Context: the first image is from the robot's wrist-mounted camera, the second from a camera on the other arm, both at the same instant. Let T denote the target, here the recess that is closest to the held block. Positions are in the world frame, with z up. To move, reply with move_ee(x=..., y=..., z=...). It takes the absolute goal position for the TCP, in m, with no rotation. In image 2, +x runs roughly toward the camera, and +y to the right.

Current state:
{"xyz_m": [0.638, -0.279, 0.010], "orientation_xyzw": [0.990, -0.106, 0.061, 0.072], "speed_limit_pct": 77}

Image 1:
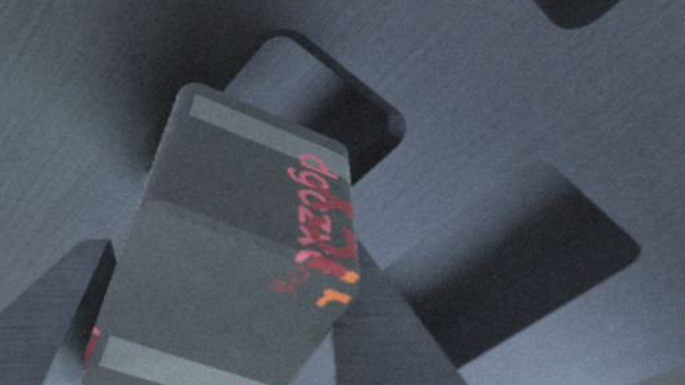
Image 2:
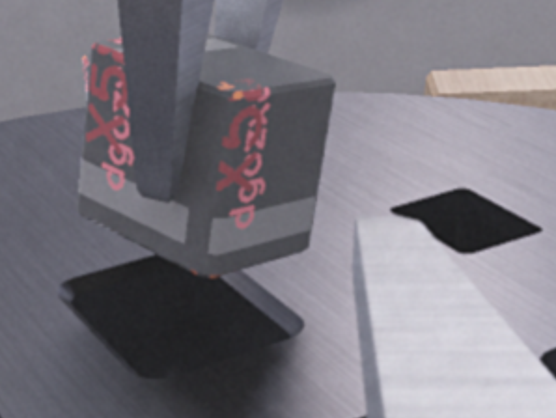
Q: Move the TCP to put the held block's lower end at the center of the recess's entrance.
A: move_ee(x=0.644, y=-0.281, z=0.001)

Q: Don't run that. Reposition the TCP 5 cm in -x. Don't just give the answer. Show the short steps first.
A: Now at [0.638, -0.279, 0.010]
Move by [-0.050, 0.000, 0.000]
x: 0.638 - 0.050 = 0.588
y: -0.279 + 0.000 = -0.279
z: 0.010 + 0.000 = 0.010
Final answer: move_ee(x=0.588, y=-0.279, z=0.010)
